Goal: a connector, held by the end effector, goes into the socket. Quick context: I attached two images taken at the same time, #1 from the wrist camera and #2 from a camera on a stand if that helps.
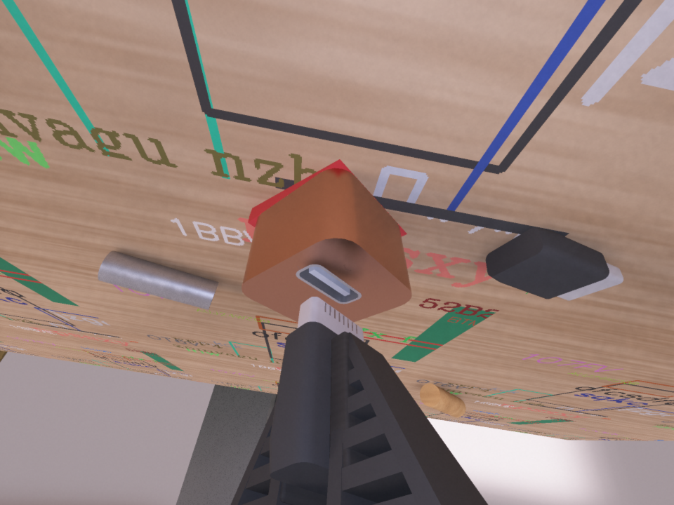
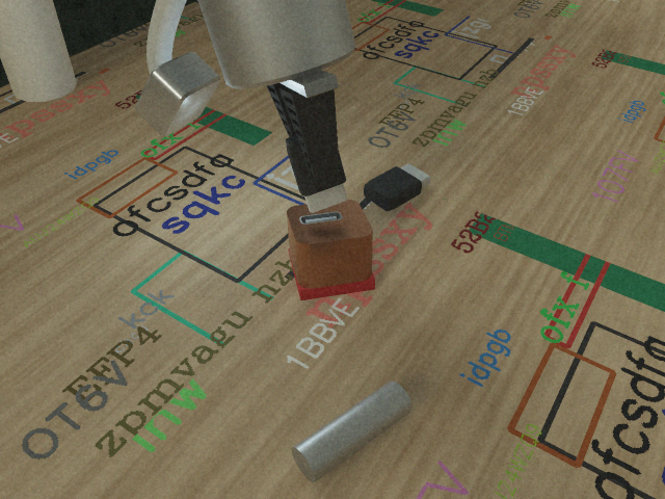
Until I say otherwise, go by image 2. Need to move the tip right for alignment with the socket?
No
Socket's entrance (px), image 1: (330, 285)
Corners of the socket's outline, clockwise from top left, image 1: (296, 274), (315, 264), (361, 296), (342, 303)
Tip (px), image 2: (328, 204)
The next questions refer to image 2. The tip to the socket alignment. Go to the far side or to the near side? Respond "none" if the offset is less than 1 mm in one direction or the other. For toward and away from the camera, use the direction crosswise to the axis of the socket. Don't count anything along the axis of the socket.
Far side
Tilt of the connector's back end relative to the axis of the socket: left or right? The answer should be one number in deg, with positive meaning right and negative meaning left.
-13
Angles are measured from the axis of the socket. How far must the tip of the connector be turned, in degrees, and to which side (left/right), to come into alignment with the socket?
13 degrees, left
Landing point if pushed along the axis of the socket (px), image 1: (332, 293)
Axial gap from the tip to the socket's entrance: 9 mm
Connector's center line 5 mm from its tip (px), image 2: (326, 196)
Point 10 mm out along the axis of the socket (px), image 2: (320, 202)
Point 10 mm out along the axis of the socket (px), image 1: (330, 314)
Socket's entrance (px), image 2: (321, 217)
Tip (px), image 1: (332, 318)
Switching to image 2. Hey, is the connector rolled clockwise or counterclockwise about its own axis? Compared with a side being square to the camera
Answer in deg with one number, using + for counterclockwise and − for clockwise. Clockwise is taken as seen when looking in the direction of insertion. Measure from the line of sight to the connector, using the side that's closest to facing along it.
11
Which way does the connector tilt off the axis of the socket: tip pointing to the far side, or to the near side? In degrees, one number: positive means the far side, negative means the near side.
-7
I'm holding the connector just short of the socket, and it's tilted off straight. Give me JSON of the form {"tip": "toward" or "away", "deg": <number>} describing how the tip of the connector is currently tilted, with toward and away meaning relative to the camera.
{"tip": "toward", "deg": 7}
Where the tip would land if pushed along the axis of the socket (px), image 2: (328, 218)
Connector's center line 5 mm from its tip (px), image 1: (332, 331)
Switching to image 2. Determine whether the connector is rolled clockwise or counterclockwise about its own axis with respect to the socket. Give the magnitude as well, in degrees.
6° counterclockwise
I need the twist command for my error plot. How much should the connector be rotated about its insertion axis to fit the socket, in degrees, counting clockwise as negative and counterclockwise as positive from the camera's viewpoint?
-6°
